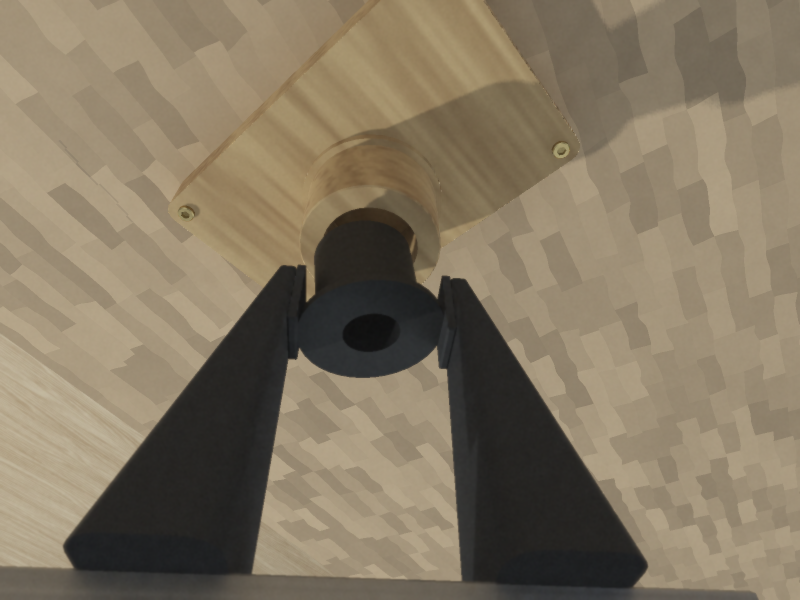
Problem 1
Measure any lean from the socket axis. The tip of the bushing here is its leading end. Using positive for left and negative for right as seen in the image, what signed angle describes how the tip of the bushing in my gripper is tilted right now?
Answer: 7°
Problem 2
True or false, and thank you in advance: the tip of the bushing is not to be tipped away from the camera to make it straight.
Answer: False
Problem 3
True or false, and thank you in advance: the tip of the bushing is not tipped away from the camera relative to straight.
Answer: True
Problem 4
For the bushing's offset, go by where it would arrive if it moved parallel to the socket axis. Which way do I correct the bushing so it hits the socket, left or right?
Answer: right
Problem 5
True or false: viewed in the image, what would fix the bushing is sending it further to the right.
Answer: True
